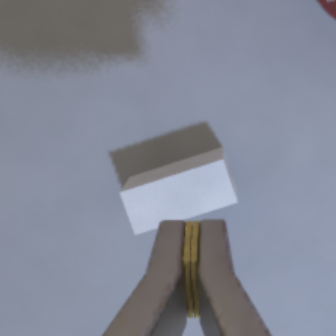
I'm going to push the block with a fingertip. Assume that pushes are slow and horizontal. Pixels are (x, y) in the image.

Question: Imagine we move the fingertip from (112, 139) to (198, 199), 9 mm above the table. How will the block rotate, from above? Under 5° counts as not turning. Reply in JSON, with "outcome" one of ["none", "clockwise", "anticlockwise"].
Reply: {"outcome": "anticlockwise"}
